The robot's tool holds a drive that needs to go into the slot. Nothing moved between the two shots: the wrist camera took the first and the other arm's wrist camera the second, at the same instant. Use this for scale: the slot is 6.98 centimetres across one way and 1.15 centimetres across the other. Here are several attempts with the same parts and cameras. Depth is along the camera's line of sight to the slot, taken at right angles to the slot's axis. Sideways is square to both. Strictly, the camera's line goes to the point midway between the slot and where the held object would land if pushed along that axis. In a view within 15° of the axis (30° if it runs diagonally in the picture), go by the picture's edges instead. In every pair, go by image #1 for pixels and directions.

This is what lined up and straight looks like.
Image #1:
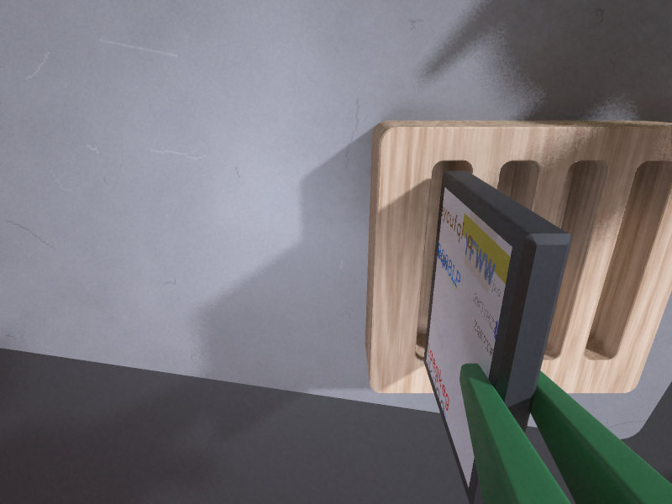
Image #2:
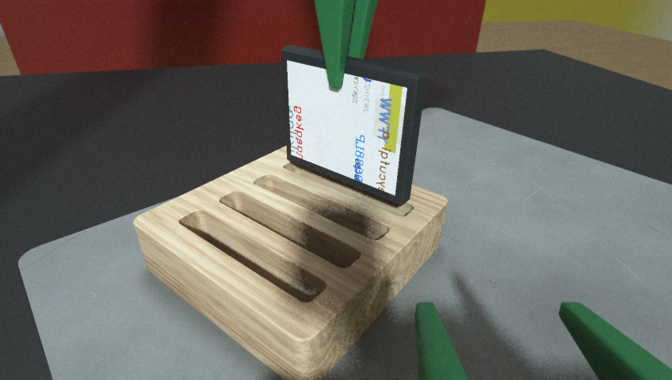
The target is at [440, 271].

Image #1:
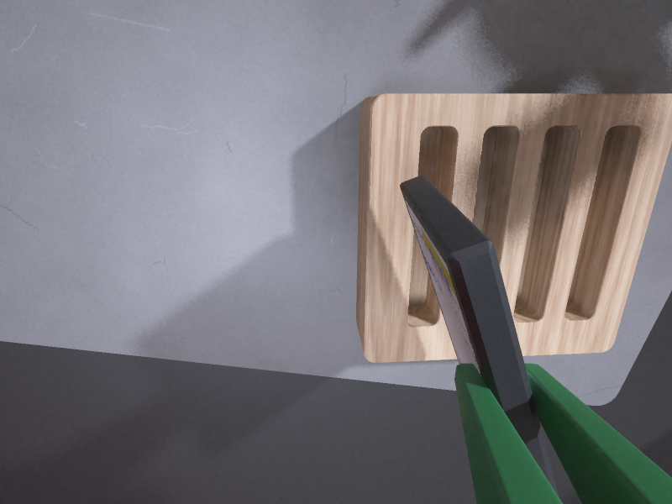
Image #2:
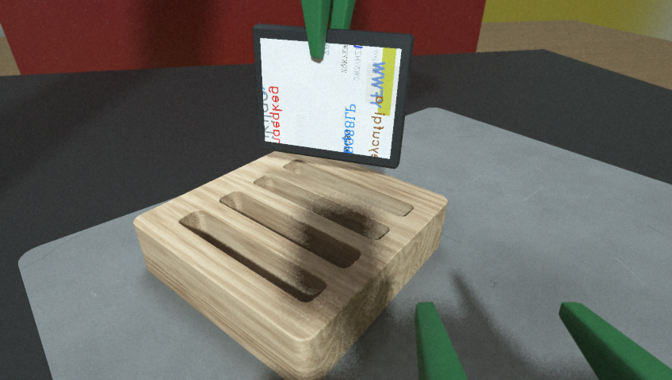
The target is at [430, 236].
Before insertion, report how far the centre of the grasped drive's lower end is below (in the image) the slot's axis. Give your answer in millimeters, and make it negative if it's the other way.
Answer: 9.0
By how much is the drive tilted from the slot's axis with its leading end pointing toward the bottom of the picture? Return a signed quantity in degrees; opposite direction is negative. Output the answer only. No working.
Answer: -2
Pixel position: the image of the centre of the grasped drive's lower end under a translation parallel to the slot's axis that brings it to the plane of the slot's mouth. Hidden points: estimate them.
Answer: [430, 261]
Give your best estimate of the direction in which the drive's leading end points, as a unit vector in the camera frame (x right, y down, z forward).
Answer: [0.00, -0.38, 0.93]

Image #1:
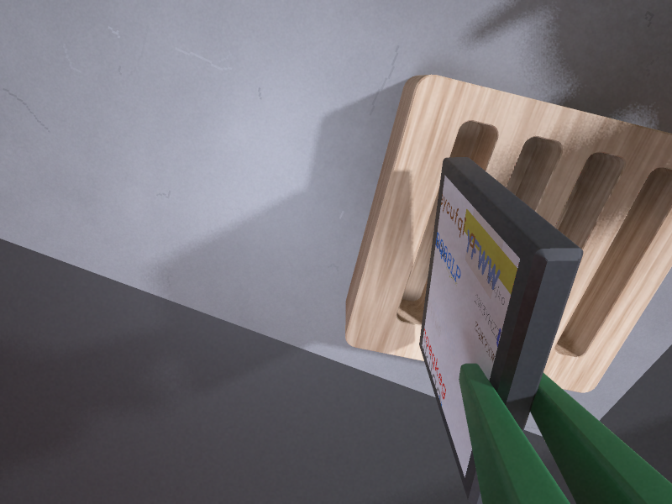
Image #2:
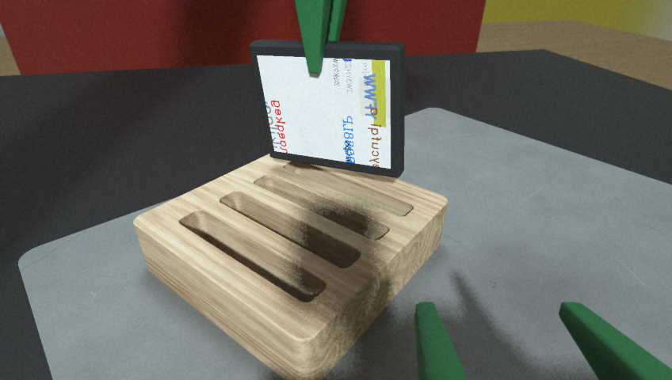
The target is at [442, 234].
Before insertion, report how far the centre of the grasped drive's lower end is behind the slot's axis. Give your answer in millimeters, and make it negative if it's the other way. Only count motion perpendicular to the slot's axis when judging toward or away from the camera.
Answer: 4.3
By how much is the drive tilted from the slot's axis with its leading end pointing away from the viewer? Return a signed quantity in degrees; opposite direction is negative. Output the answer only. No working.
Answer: -6
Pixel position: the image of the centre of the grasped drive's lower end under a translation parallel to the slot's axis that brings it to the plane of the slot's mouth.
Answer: [435, 251]
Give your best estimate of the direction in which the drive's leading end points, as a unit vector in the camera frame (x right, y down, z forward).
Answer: [-0.03, -0.47, 0.88]

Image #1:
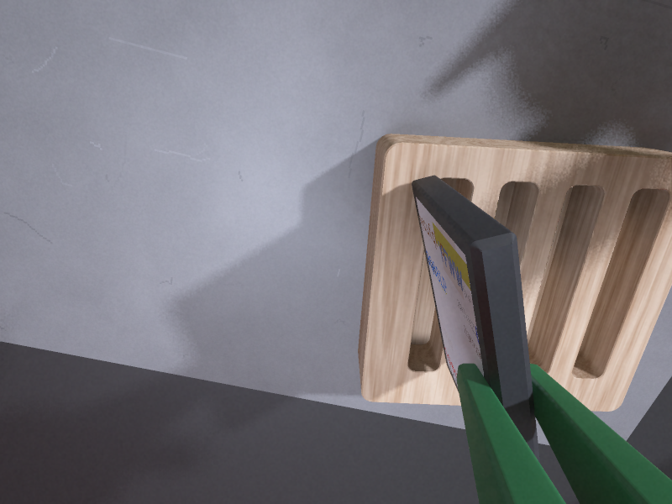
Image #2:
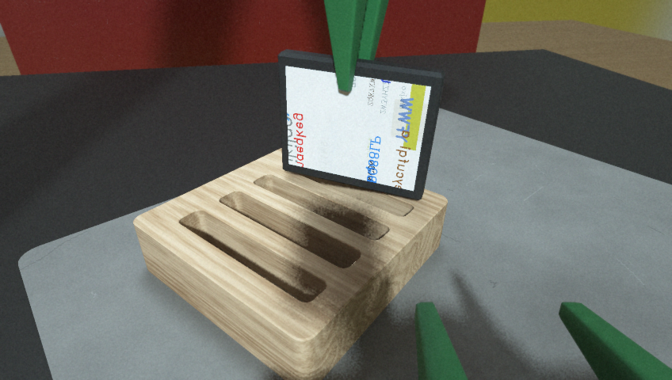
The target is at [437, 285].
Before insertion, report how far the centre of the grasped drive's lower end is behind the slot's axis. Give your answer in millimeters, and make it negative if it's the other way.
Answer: -3.3
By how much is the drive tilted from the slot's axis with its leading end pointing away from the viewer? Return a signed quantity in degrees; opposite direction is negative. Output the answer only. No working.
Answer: 1
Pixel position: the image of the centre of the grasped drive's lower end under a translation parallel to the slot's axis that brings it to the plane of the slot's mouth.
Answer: [439, 274]
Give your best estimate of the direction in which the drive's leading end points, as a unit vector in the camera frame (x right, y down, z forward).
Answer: [0.00, -0.36, 0.93]

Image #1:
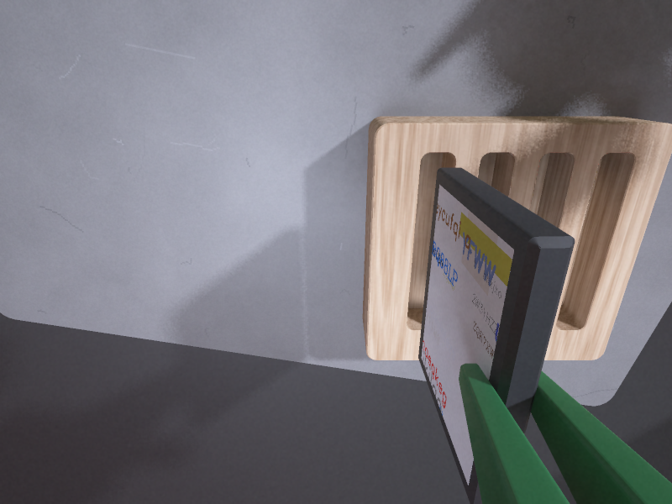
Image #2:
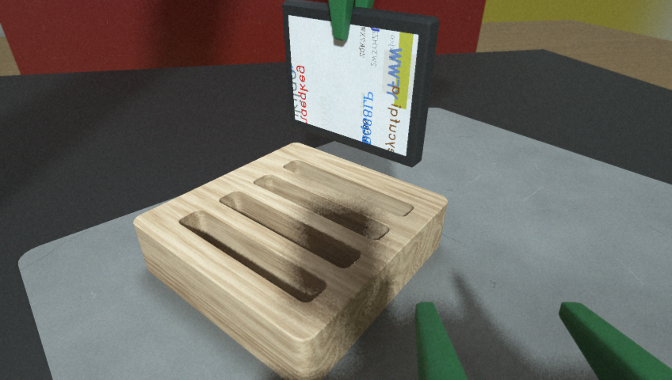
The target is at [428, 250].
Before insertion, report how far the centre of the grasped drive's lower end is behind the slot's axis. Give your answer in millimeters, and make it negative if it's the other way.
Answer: -2.6
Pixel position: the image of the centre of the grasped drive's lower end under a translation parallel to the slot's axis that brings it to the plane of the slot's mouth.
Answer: [423, 246]
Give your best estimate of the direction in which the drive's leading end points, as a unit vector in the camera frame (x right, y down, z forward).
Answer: [-0.04, -0.40, 0.92]
